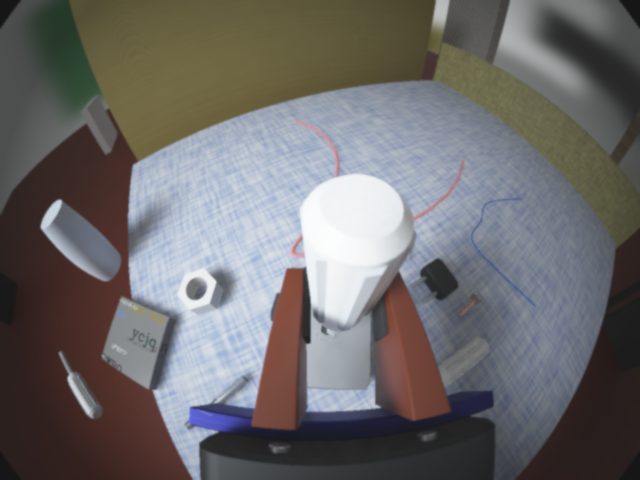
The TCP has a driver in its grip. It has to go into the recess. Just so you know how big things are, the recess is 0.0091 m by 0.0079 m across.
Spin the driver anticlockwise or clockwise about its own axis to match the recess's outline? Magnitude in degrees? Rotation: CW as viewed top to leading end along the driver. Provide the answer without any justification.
4° clockwise
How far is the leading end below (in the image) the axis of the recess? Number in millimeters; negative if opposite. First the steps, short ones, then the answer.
Leading end at [333, 329], recess at [327, 329]
Gap along the axis ≈ 18.7 mm
Pushed straight in, it lands at [332, 334]
Its miss has a component of 5.4 px toward the bottom of the picture
Scale that way ≈ 1.44 px/mm
Offset = 5.4 / 1.44 = 3.8 mm
So: +3.8
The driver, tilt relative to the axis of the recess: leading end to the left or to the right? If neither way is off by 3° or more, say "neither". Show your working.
Leading end at [333, 329]
50 mm back along its center line: [339, 305]
If it were straight, that would be at [339, 305]
The difference has a component of 0.0 px to the left
At about 2.52 px/mm, that's 0.0 / 2.52 = 0.0 mm
Its top leans asin(0.0 / 50) = 0° that way
So: neither
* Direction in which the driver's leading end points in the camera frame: [0.01, 0.53, 0.85]
